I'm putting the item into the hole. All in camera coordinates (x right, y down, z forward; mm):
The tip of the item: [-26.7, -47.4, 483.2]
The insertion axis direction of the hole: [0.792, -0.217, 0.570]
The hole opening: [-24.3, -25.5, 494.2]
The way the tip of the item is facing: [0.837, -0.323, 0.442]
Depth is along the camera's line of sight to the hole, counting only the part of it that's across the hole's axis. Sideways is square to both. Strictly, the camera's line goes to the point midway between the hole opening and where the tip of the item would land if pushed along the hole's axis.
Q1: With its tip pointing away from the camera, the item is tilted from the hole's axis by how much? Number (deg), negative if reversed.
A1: -7.8
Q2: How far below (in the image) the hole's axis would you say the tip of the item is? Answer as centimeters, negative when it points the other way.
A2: -2.27
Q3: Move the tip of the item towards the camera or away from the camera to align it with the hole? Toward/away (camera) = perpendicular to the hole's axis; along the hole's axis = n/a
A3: away
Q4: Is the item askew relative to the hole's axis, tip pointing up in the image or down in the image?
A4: up
